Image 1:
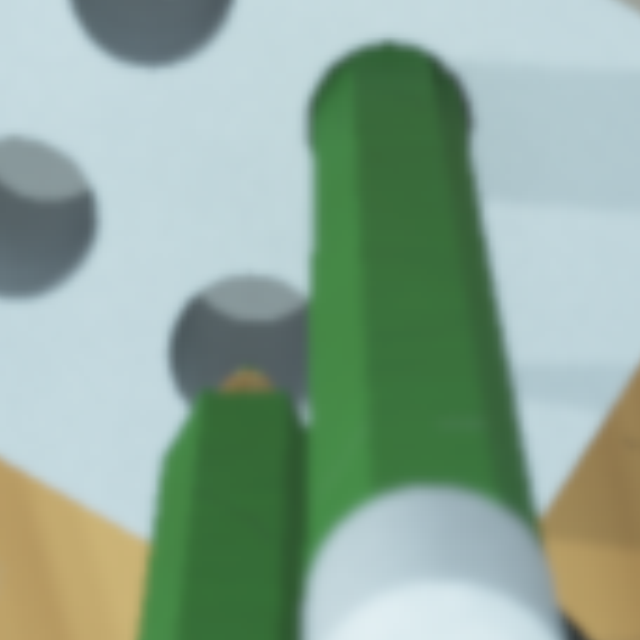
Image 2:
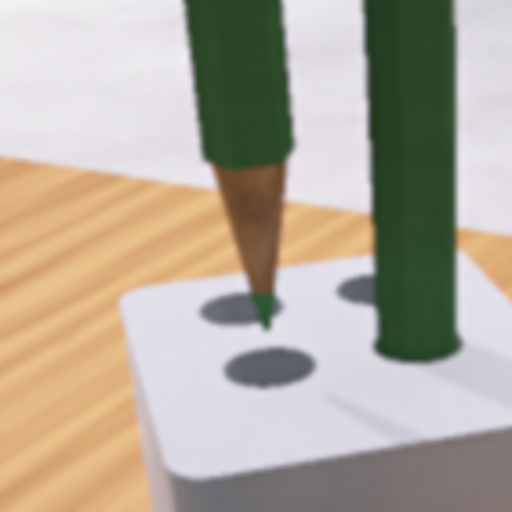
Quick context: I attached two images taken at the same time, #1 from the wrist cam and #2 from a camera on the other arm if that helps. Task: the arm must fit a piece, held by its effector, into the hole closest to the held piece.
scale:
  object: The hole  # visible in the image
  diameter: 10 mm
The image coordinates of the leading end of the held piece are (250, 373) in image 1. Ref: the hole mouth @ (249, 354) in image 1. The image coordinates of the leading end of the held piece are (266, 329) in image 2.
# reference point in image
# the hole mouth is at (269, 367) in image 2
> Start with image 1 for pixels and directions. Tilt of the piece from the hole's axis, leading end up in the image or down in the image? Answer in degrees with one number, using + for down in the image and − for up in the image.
-1
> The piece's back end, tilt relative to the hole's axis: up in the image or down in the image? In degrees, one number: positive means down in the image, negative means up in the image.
+1
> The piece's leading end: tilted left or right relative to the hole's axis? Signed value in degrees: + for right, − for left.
0
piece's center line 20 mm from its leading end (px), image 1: (243, 467)
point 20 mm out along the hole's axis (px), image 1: (243, 441)
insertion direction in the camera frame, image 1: [0.01, -0.35, 0.94]
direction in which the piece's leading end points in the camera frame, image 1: [0.01, -0.36, 0.93]
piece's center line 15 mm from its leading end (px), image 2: (252, 189)
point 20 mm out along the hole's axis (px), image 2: (253, 182)
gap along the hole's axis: 0.43 cm
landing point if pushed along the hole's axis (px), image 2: (270, 367)
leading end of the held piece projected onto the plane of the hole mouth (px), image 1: (251, 355)
